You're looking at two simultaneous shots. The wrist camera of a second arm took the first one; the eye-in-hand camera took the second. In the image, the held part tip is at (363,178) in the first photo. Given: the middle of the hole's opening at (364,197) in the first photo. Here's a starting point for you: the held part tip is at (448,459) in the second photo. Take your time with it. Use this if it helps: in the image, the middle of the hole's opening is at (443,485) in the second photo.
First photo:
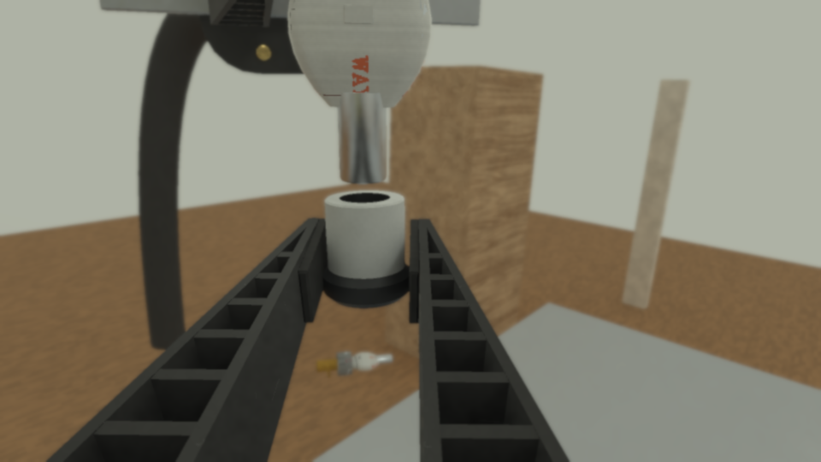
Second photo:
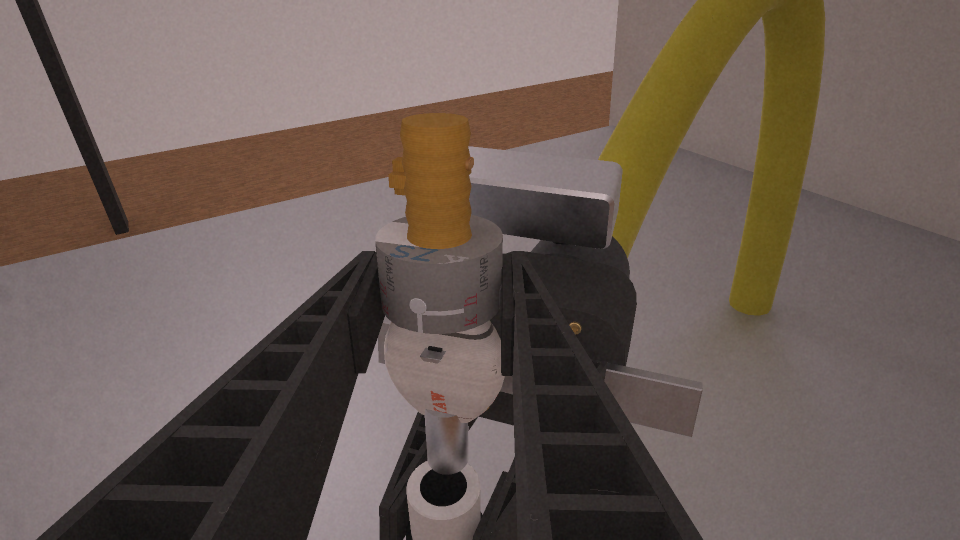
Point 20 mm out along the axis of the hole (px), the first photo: (362,108)
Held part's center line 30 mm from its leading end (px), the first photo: (360,32)
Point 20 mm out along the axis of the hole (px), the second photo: (440,429)
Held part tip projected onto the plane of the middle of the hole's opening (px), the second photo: (448,472)

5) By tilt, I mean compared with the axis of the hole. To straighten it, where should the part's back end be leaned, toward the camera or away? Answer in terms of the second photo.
It should be leaned toward the camera.

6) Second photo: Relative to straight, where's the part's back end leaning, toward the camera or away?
It's leaning away from the camera.
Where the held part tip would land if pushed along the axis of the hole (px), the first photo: (364,201)

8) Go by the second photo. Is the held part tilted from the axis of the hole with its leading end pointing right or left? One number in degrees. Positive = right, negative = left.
-0.6

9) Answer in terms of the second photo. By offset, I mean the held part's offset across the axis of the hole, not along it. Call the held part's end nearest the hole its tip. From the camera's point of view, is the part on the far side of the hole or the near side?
The far side

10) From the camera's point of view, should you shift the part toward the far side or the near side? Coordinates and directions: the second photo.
The near side
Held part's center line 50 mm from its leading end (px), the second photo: (441,286)

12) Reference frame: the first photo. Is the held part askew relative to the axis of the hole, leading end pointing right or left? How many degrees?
Left, 0.8°
